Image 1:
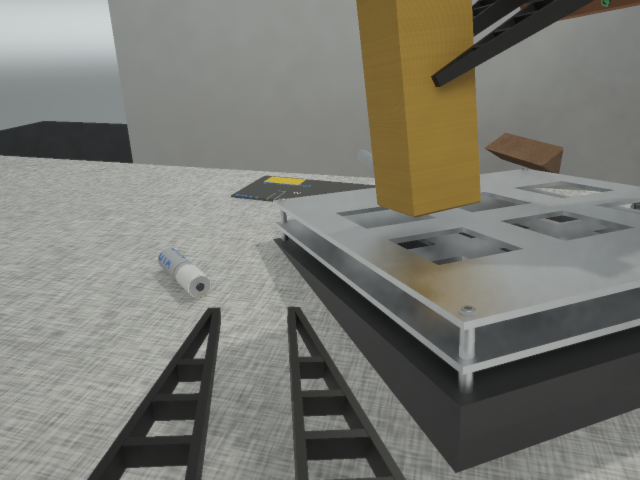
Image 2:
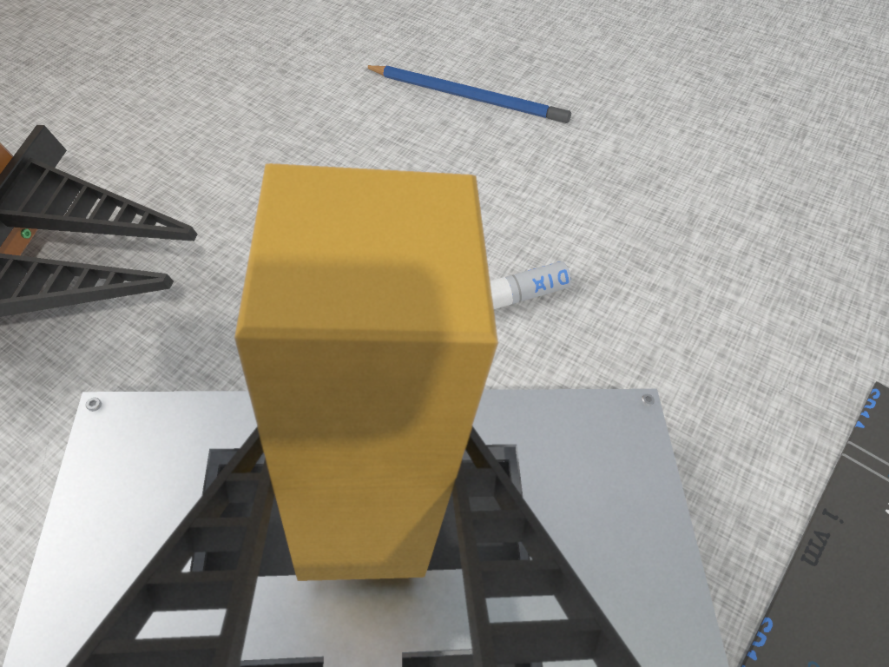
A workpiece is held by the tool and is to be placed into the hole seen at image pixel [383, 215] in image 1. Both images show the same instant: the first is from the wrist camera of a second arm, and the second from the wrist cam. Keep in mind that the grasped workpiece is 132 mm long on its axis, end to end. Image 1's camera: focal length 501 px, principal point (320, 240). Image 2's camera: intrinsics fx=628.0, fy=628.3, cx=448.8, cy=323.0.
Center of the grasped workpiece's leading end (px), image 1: (426, 204)
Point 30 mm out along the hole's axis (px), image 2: (472, 475)
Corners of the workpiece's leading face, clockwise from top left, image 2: (310, 466), (417, 466), (420, 574), (301, 578)
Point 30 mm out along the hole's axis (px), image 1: (382, 165)
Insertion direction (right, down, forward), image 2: [-0.09, 0.54, 0.84]
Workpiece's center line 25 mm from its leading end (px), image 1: (423, 158)
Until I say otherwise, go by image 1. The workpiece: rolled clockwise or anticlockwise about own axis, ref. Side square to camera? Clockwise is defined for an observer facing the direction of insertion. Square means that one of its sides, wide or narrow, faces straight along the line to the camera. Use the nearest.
Anticlockwise
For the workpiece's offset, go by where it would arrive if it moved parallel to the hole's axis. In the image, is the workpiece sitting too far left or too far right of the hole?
Right
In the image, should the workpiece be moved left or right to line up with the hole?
Left
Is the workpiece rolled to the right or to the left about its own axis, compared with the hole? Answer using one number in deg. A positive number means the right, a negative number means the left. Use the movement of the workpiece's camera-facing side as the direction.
0
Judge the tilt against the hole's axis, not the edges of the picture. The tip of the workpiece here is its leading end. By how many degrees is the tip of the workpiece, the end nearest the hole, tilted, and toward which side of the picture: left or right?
4° to the right
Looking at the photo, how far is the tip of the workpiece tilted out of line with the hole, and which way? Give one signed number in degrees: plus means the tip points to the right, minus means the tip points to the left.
4°
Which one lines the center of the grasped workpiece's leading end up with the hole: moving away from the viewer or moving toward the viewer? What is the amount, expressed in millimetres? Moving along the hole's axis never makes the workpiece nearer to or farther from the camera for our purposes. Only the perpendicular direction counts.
26.8 mm away
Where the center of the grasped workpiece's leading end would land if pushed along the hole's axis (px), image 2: (363, 528)
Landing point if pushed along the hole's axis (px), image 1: (426, 226)
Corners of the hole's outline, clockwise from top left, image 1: (335, 212), (398, 204), (436, 217), (366, 228)
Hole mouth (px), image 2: (462, 503)
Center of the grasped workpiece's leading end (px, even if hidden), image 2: (363, 518)
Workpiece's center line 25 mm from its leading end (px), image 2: (364, 489)
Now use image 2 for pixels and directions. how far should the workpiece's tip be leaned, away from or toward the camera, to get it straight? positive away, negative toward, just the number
+4°
